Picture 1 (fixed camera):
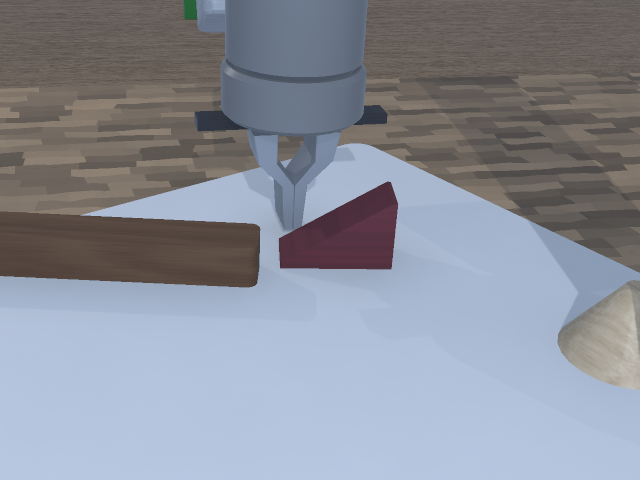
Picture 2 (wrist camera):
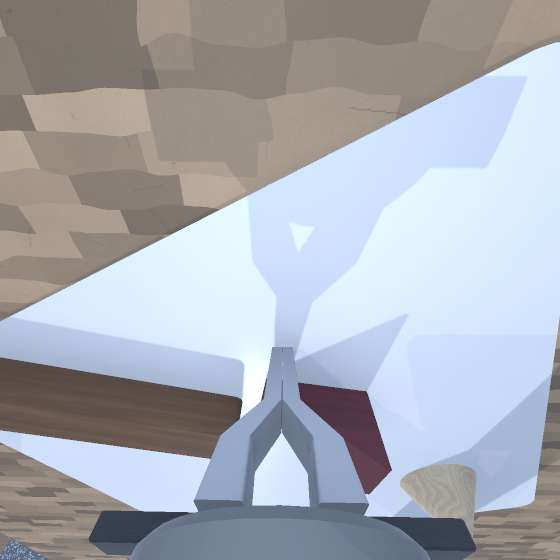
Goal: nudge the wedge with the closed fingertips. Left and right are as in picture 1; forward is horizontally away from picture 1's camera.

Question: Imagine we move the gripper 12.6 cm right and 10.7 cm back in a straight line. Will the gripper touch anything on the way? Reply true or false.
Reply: true
